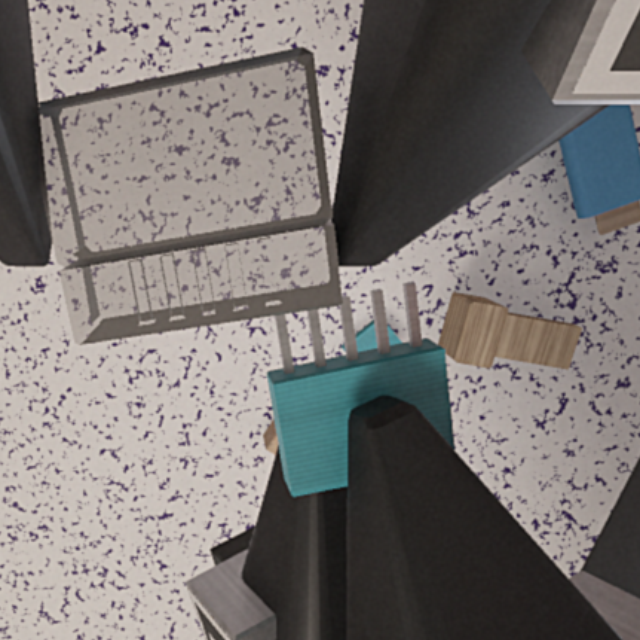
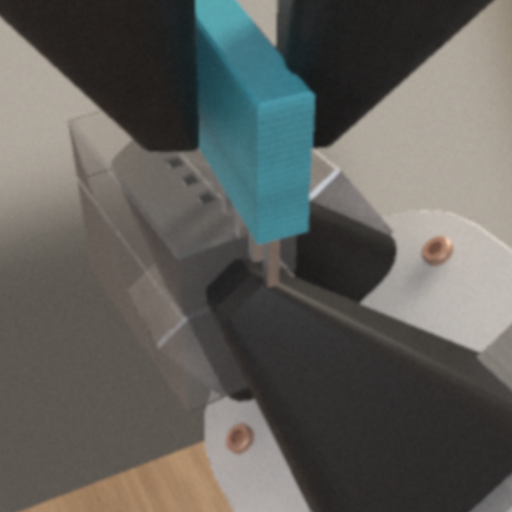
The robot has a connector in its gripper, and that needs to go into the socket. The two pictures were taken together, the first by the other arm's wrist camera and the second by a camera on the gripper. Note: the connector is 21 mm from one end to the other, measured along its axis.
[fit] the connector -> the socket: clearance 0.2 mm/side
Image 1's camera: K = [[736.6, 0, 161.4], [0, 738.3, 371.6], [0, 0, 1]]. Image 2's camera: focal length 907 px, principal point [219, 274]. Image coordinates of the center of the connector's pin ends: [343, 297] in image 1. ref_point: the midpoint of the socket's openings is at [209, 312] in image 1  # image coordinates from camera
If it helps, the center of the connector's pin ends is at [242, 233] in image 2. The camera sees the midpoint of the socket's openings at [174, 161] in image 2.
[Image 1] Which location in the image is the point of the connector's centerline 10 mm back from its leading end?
[356, 385]
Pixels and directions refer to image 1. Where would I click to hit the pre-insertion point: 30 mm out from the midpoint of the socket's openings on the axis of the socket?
[249, 555]
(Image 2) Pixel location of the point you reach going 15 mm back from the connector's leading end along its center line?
[240, 99]
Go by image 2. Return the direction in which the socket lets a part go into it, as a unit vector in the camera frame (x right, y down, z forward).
[0.02, 0.73, 0.68]
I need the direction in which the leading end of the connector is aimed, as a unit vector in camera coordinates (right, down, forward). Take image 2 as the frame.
[0.03, 0.71, 0.70]
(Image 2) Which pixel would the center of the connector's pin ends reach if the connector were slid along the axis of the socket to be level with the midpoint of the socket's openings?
[242, 238]
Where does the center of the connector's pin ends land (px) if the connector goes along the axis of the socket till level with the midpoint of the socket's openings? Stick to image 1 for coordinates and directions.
[343, 292]
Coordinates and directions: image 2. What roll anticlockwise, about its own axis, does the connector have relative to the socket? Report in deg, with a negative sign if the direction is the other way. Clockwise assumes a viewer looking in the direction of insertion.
-9
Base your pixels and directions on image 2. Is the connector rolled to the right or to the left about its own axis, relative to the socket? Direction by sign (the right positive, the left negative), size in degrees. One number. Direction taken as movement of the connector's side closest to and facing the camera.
-9
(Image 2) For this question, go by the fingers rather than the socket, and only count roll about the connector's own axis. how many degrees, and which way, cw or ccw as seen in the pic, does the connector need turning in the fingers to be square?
19° cw
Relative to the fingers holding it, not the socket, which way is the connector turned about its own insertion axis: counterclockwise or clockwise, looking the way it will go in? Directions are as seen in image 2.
Counterclockwise
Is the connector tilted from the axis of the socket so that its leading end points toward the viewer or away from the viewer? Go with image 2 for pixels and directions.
Away
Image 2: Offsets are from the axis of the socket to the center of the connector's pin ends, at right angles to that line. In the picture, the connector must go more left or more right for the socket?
More left
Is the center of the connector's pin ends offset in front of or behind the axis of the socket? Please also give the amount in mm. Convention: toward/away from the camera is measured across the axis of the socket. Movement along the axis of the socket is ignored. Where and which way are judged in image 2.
12.8 mm in front
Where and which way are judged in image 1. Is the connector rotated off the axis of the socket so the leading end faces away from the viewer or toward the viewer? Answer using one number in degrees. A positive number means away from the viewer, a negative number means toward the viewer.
-1
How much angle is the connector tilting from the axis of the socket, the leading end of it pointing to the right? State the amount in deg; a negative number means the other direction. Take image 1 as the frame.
-1
